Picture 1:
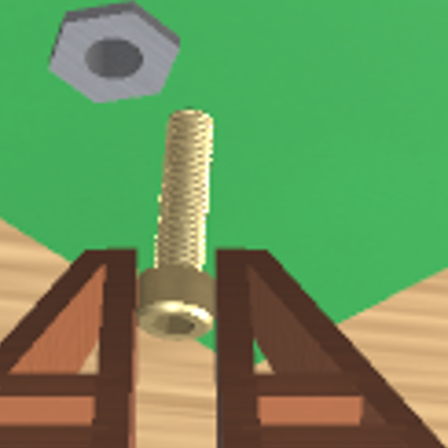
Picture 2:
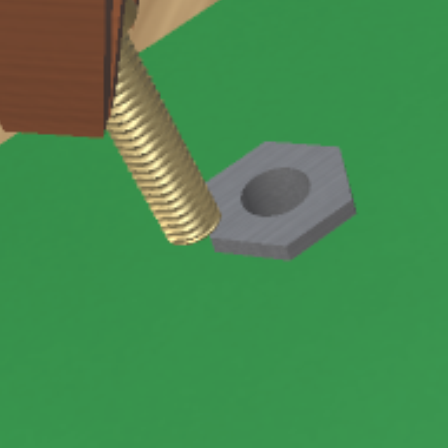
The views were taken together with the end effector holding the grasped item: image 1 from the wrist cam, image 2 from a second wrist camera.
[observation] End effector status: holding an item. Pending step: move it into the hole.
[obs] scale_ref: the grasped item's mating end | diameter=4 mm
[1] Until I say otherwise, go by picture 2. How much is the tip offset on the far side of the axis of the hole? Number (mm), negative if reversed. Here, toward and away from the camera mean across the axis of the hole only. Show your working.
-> Picture 2: tip at [194, 226], hole at [275, 191]
Picture 1: tip at [190, 121], hole at [113, 59]
Let g be the gap along the axis, d the offset away from picture 2's camera, and s the offset to the right in picture 2
s ≈ -5.8 mm
In picture 2 it looks -0.5 mm out along the axis: 0.77 g + 0.64 d + 0.02 s = -0.5
In picture 1 it looks 6.7 mm across the axis (right is positive): -0.93 d - 0.38 s = 6.7
Solving: g = 3.5 mm, d = -4.8 mm
Final answer: -4.8
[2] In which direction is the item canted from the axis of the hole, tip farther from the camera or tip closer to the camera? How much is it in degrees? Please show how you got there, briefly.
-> If it were straight, the item would be seen about 50° from end-on
It's seen about 58° from end-on
Its tail end leans 58 - 50 = 8° farther from the camera, so its tip points closer to the camera
Final answer: Closer, 8 degrees
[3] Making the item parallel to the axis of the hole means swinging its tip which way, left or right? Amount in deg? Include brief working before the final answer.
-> Tip at [194, 226]
10 mm back along its center line: [129, 104]
If it were straight, that would be at [150, 106]
The difference has a component of 20.4 px left
At about 16.45 px/mm, that's 20.4 / 16.45 = 1.2 mm
Its tail end leans asin(1.2 / 10) = 7° that way, so its tip points right
Final answer: Left, 7 degrees
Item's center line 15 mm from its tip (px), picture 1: [177, 278]
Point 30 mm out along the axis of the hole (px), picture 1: [102, 357]
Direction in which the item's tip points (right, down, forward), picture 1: [0.08, -0.84, 0.53]
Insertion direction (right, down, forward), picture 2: [0.29, 0.66, 0.70]
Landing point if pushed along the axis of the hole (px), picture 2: [208, 264]
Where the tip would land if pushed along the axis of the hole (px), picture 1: [190, 91]
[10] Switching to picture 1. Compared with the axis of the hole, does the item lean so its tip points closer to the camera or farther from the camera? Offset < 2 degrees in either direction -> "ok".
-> Closer
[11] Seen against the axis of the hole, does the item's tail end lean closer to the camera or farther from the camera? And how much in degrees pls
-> Farther, 9 degrees
